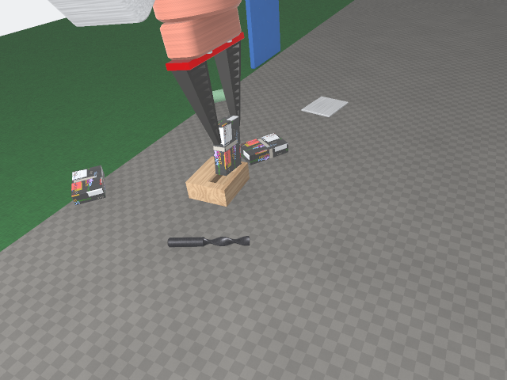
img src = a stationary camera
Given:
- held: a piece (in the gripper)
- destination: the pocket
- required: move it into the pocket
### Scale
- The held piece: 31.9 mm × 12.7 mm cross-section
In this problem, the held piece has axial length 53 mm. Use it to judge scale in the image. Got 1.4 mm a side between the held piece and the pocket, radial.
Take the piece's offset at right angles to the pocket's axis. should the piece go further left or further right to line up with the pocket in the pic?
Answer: further left
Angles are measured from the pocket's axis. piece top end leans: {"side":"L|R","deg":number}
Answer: {"side":"R","deg":4}
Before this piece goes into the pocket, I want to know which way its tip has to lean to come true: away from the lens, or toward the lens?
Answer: Away from the lens
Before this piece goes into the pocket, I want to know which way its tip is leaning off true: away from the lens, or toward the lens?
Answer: Toward the lens
